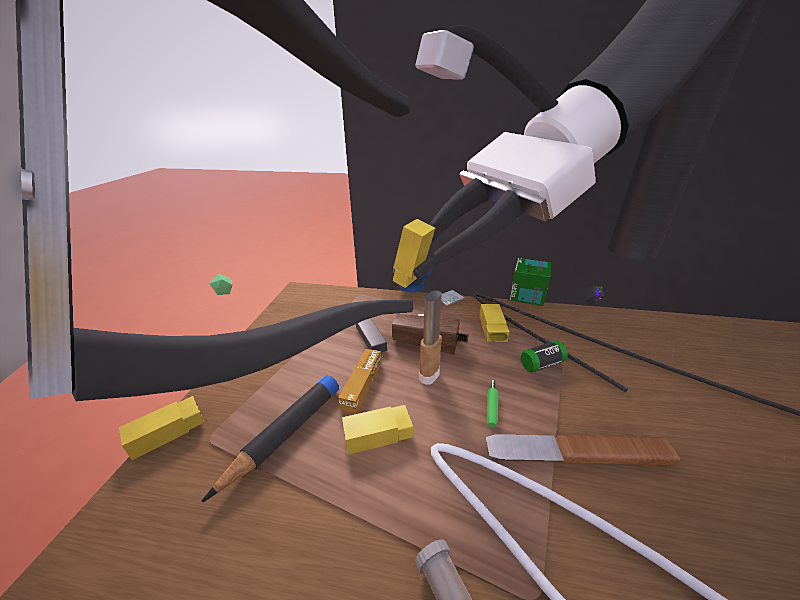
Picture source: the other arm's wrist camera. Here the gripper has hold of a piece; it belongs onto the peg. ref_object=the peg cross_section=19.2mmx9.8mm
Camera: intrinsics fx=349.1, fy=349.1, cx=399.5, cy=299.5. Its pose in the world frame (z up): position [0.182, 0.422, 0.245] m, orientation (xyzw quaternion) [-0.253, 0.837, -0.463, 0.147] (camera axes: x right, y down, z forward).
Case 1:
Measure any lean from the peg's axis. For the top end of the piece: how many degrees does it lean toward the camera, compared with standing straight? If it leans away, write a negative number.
+7.1°

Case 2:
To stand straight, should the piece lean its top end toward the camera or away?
away

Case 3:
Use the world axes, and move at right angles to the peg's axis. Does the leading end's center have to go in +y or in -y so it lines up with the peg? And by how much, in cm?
0.8 cm +y

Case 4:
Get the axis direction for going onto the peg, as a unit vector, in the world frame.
[0.00, 0.00, -1.00]

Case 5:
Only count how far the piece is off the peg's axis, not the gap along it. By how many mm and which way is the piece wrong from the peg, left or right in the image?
24 mm left

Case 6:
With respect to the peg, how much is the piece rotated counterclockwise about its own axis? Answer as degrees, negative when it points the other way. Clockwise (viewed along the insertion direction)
1.8

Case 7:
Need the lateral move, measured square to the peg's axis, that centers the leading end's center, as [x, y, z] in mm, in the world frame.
[-33.1, 8.2, 0.0]

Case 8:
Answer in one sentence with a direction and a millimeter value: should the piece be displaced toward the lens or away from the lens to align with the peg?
It should be displaced 24 mm toward the lens.

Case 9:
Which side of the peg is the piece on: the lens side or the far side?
the far side

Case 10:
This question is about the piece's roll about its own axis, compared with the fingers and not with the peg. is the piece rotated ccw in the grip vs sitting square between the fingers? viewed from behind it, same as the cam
yes

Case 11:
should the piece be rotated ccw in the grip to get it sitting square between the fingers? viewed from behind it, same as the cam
no

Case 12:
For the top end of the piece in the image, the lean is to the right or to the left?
right

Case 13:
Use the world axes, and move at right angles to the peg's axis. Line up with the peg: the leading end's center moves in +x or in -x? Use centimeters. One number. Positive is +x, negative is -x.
-3.3

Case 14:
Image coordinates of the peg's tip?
(433, 295)

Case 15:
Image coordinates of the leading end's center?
(405, 279)

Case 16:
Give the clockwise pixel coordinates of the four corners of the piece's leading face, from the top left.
(392, 280), (405, 270), (418, 277), (405, 288)

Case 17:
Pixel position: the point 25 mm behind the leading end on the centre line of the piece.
(411, 255)

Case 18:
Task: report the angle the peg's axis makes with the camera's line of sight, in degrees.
58.9

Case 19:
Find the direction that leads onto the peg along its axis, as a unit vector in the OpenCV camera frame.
[0.01, 0.85, 0.53]

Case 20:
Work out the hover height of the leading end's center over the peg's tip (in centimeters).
0.2

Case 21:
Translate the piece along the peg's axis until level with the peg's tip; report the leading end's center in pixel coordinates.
(405, 281)
